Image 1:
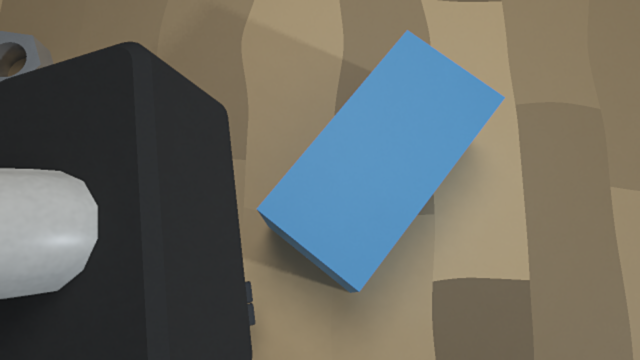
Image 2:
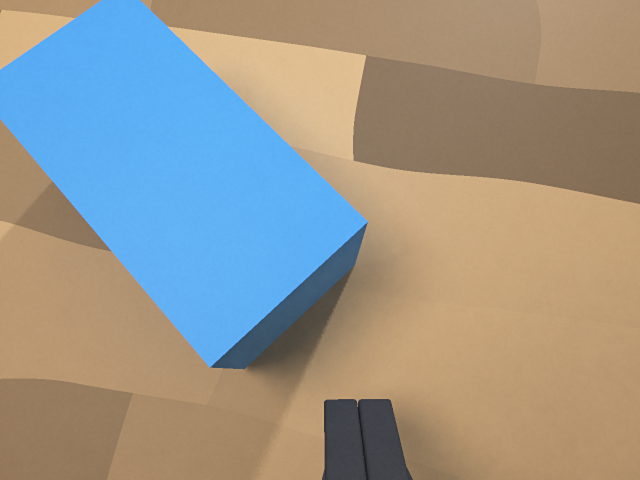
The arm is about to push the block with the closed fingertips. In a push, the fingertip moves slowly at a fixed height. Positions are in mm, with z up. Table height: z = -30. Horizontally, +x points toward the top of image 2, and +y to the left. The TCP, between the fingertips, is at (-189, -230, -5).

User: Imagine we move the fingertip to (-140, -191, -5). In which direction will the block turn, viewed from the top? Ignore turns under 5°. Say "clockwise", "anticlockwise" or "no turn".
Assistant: no turn
